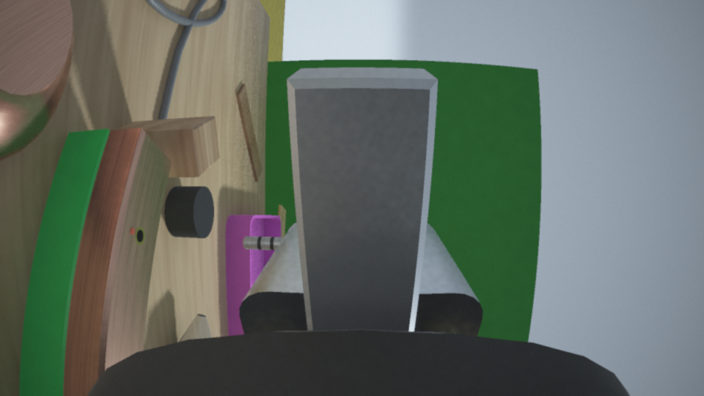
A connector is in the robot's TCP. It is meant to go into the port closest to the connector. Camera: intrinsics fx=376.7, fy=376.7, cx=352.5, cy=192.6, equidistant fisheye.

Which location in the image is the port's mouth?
(140, 235)

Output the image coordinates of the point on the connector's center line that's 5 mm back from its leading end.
(261, 243)

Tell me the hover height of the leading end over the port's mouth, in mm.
38.0

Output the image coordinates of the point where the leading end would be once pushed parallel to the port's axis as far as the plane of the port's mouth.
(129, 236)

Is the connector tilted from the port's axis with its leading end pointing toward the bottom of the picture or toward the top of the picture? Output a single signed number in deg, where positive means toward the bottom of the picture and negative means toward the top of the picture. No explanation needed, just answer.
-0.1

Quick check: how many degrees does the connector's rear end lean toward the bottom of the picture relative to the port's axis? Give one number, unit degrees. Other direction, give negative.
0.1

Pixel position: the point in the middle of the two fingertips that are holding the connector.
(361, 232)

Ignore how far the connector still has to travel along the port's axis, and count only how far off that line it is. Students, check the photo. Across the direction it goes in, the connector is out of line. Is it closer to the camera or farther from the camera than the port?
Closer

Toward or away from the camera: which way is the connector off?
Toward the camera
